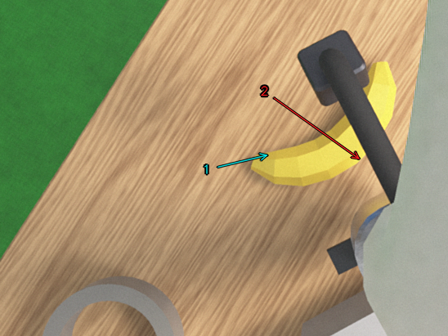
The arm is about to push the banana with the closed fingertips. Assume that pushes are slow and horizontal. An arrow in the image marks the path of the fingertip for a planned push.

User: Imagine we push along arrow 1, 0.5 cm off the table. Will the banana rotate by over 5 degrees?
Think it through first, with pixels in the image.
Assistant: The push goes from (217, 167) to (266, 155).
In the image, it goes mostly right.
The center of mass is at (337, 138).
The push's line passes through the center of mass.
Pushing right, through the center of mass, slides it with almost no turn.
Answer: No.
